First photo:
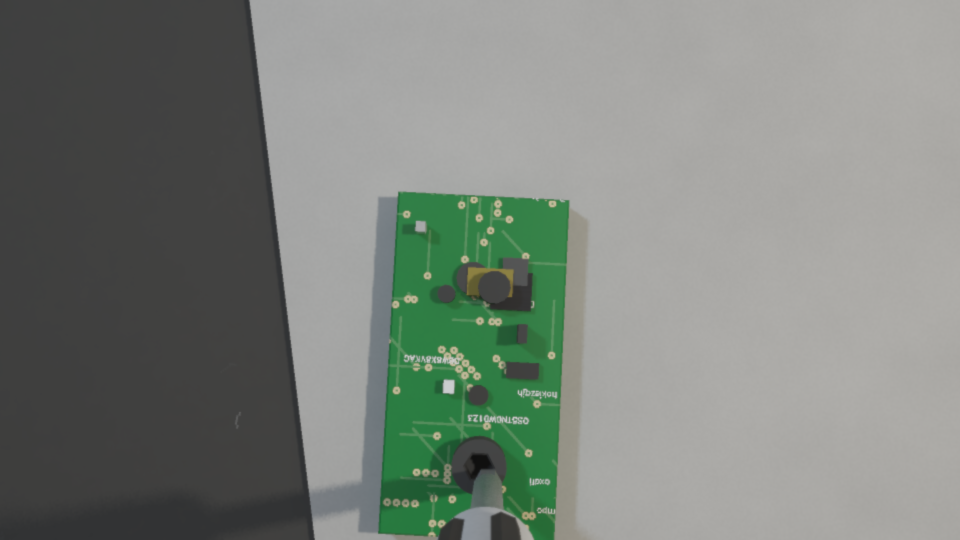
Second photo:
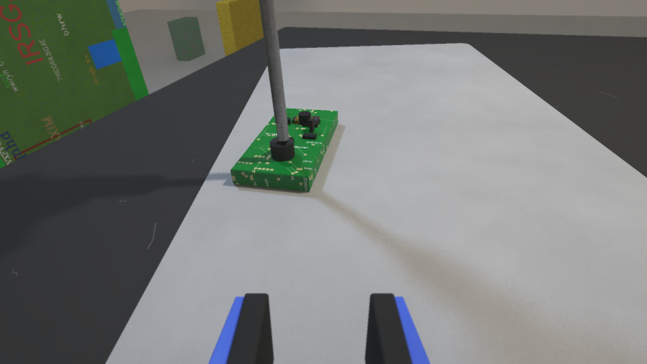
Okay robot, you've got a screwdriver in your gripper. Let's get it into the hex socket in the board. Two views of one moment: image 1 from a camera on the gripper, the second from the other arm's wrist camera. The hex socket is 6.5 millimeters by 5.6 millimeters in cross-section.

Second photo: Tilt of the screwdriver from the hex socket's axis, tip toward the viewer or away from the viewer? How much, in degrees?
Toward, 0.3°

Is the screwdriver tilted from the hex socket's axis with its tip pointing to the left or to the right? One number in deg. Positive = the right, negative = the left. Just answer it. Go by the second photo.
0.7

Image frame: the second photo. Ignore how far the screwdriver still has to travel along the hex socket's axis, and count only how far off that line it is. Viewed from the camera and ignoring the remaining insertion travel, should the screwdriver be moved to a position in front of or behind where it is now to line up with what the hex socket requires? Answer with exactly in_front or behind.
behind

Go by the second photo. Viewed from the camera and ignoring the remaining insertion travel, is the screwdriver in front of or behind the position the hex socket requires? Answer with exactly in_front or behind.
in_front

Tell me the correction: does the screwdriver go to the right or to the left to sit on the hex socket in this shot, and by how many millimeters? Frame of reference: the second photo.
To the left, 1.1 millimeters

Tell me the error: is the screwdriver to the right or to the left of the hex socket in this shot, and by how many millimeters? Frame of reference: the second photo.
To the right, 1.1 millimeters

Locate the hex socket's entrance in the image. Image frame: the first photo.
[478, 467]

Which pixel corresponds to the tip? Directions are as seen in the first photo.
[487, 481]

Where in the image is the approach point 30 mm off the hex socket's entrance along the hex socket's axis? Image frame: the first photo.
[478, 487]

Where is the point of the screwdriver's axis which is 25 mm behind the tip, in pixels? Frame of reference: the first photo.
[487, 499]

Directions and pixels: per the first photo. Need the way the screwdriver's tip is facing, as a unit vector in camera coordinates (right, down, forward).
[0.01, 0.08, 1.00]

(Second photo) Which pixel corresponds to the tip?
[283, 139]

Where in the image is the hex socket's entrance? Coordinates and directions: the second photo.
[281, 141]

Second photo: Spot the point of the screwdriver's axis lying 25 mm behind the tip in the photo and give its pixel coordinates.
[277, 92]

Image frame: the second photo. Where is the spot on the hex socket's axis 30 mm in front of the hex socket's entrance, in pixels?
[275, 86]

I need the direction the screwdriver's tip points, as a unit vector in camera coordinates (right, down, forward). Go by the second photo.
[0.05, 0.82, 0.57]

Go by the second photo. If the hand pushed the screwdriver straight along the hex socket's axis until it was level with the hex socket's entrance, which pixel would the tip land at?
[284, 144]

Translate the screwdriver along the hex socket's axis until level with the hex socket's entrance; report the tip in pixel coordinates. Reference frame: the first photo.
[487, 479]
